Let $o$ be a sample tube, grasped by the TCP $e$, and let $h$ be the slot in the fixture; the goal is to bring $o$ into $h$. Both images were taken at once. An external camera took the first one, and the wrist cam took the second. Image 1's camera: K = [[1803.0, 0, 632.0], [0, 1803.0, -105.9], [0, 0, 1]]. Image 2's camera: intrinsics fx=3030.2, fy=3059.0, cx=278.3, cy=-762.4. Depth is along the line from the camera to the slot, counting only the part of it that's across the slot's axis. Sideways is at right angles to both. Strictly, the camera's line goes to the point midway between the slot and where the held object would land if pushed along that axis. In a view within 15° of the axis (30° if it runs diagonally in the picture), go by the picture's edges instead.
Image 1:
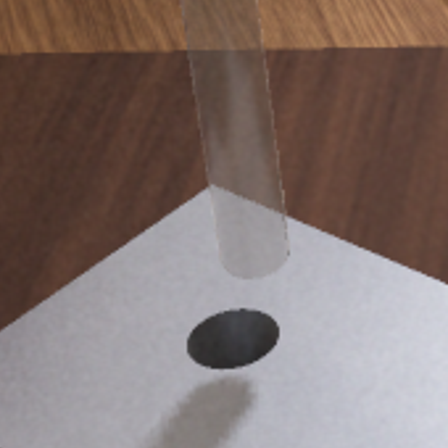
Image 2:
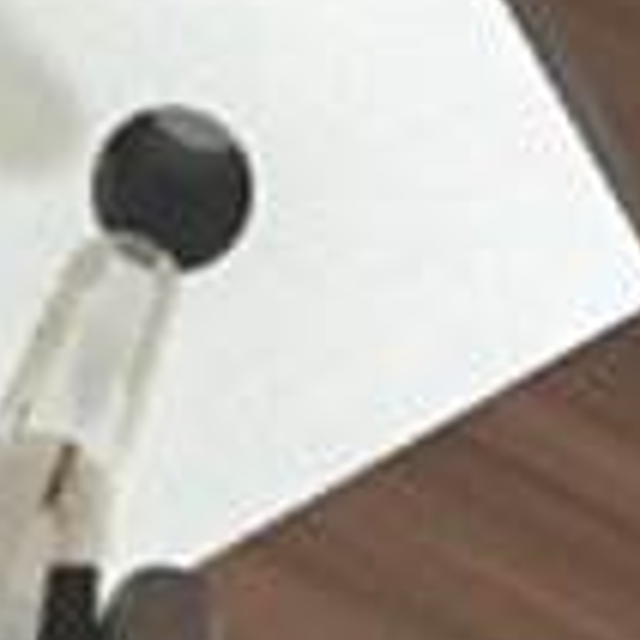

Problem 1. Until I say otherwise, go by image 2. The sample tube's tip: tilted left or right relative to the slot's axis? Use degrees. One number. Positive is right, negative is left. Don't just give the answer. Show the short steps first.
Tip at [120, 295]
50 mm back along its center line: [14, 573]
If it were straight, that would be at [14, 573]
The difference has a component of 0.0 px right
At about 19.81 px/mm, that's 0.0 / 19.81 = 0.0 mm
Its rear end leans asin(0.0 / 50) = 0° that way
Answer: 0
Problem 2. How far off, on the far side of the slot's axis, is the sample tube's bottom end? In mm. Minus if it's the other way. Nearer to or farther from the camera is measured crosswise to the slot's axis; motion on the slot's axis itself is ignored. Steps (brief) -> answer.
Image 2: tip at [120, 295], slot at [172, 189]
Image 1: tip at [255, 259], slot at [233, 338]
Let g be the gap along the axis, d the offset away from image 2's camera, and s the offset to the right in image 2
s ≈ -0.7 mm
In image 2 it looks 7.4 mm out along the axis: 0.25 g + 0.97 d + 0.01 s = 7.4
In image 1 it looks 9.0 mm out along the axis: 0.78 g - 0.12 d + 0.61 s = 9.0
Solving: g = 12.8 mm, d = 4.3 mm
Answer: 4.3
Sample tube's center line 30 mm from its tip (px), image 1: [226, 54]
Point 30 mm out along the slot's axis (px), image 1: [203, 143]
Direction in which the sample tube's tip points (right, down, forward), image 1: [0.02, 0.90, 0.44]
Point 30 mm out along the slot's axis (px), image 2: [127, 310]
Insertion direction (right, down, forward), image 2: [0.06, 0.06, 1.00]
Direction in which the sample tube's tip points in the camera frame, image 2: [0.06, 0.06, 1.00]
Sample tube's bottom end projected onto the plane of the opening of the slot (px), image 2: [140, 244]
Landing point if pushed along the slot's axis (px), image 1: [267, 339]
